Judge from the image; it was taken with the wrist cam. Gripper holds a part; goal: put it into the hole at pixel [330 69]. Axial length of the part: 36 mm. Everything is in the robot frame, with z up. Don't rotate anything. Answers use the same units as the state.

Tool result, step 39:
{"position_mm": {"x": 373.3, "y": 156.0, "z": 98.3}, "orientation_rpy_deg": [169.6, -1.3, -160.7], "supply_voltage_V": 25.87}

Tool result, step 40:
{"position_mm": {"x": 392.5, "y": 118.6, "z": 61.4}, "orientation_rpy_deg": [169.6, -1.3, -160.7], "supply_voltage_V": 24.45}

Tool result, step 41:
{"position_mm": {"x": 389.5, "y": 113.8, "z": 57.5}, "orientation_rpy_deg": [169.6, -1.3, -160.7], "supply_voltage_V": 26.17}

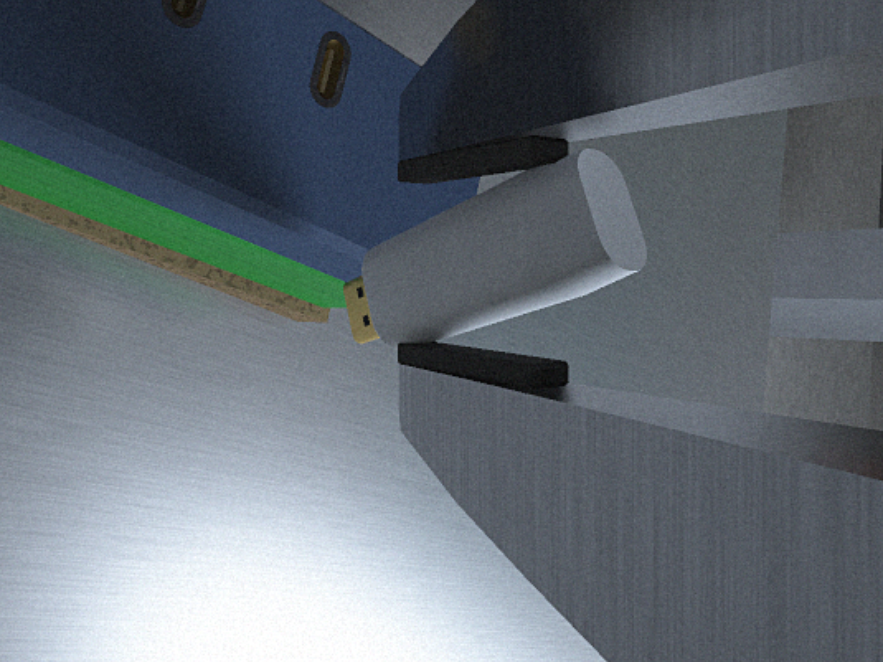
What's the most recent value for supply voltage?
26.17 V

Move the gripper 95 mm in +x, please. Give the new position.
{"x": 484.5, "y": 113.8, "z": 57.5}
